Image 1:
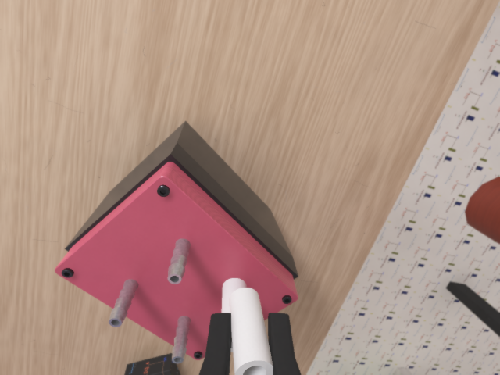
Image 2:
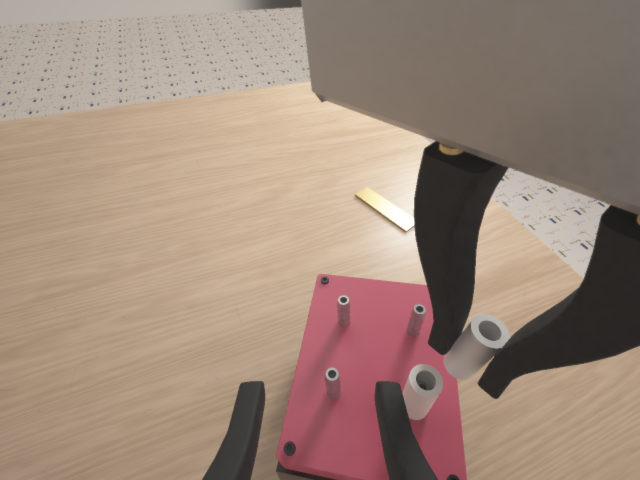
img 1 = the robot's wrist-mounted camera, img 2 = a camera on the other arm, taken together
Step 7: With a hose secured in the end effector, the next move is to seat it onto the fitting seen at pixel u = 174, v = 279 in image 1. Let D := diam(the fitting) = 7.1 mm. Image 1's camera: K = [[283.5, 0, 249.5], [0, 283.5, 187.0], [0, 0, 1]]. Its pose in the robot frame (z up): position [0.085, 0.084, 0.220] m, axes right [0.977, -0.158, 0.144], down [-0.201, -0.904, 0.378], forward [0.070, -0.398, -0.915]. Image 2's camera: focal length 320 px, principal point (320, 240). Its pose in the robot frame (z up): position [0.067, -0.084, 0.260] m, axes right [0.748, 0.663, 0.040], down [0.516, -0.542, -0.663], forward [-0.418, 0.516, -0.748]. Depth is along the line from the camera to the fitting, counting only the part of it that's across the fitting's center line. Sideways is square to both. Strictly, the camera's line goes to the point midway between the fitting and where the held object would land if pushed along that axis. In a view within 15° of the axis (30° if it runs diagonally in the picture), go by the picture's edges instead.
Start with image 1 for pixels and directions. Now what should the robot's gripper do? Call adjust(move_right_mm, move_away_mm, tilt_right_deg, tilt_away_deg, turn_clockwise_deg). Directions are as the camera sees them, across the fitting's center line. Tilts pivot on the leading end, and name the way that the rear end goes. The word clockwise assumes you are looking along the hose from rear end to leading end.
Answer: adjust(-29.0, -6.7, -3, 3, 0)
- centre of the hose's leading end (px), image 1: (244, 298)
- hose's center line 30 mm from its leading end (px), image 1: (253, 368)
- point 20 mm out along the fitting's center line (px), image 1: (164, 322)
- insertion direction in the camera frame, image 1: [-0.06, -0.45, 0.89]
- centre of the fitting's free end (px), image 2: (419, 309)
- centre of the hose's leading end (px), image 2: (458, 364)
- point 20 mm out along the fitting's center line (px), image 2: (427, 285)
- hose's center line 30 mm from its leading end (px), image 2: (488, 332)
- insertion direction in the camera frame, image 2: [0.07, 0.68, 0.73]
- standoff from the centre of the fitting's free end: 2.3 mm
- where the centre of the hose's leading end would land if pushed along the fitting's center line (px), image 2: (457, 366)
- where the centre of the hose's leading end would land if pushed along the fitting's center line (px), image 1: (243, 294)

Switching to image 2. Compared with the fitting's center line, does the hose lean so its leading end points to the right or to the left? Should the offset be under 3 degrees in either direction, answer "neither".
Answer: left

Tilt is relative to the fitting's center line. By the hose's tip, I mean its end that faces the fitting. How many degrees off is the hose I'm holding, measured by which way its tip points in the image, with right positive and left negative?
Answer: -4°
